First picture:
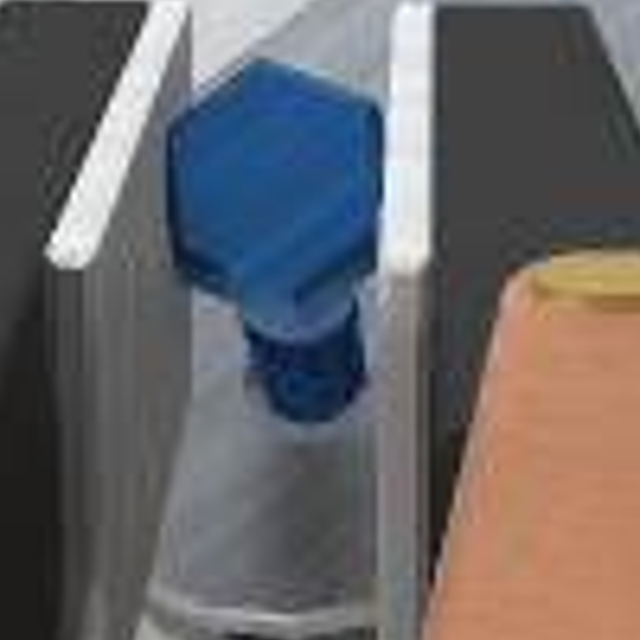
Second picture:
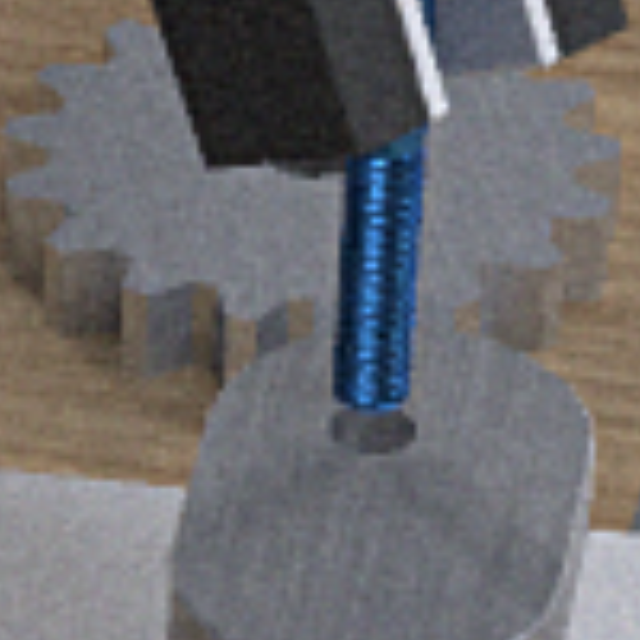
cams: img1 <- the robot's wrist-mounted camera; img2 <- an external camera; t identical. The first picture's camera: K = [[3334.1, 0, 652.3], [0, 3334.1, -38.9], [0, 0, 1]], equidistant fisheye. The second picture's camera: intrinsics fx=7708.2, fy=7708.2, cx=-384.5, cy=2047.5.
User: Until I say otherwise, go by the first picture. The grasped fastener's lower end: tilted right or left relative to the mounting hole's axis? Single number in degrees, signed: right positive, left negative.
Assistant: 0
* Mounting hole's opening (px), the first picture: (307, 380)
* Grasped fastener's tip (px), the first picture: (309, 371)
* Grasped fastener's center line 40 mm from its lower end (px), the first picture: (278, 186)
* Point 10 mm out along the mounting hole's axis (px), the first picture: (301, 344)
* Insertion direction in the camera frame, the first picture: [-0.07, 0.31, 0.95]
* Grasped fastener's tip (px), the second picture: (370, 393)
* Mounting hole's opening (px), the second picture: (371, 429)
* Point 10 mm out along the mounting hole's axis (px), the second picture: (378, 314)
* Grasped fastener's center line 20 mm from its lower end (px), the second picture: (385, 158)
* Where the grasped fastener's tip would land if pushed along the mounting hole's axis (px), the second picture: (368, 429)
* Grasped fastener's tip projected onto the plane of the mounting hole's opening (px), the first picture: (311, 382)

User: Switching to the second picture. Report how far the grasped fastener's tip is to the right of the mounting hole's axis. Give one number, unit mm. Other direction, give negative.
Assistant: -0.2
